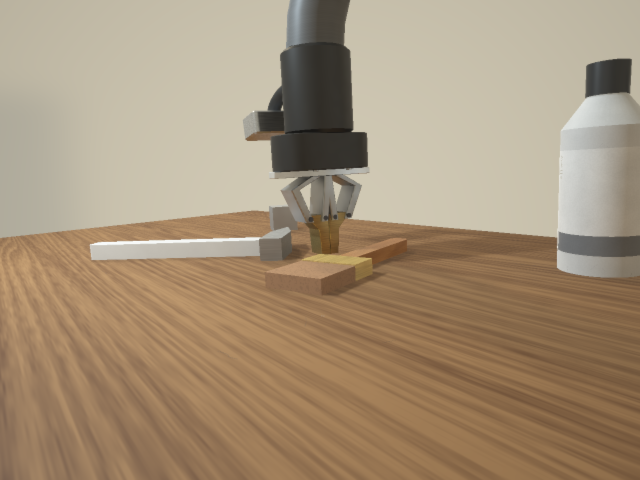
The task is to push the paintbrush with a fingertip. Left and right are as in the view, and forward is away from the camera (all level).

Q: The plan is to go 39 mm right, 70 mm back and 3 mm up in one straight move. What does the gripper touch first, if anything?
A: The paintbrush
